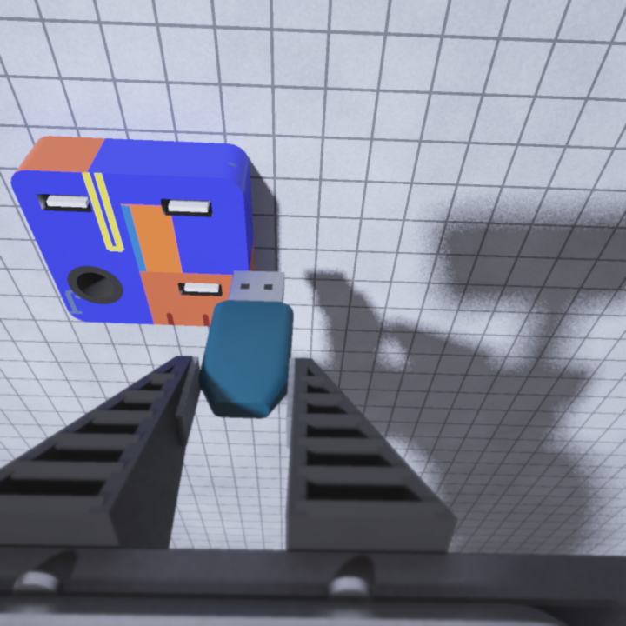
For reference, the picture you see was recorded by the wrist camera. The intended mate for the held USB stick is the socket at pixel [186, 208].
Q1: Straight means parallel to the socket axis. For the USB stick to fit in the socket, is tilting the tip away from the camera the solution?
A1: No
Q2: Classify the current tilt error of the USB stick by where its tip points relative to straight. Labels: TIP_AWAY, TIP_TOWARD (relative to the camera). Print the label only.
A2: TIP_AWAY
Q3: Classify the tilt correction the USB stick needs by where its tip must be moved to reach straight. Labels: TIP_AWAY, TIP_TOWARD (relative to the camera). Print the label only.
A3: TIP_TOWARD
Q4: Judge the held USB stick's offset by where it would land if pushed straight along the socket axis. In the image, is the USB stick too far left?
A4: No
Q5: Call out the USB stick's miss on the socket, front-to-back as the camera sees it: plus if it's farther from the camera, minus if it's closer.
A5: +2 mm
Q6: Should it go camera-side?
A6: Yes.
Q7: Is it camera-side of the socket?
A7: No.
